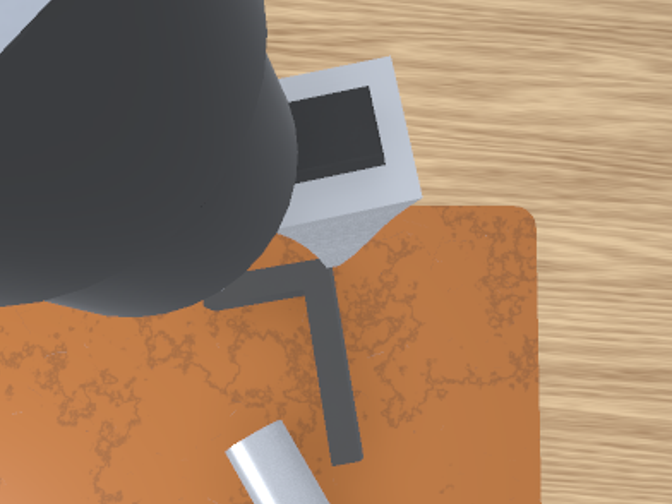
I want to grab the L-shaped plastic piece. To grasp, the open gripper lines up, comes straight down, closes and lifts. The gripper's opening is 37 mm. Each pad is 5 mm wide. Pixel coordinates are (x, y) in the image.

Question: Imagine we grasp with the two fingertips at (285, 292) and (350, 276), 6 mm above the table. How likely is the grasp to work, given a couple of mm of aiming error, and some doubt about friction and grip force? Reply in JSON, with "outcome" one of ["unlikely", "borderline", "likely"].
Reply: {"outcome": "unlikely"}
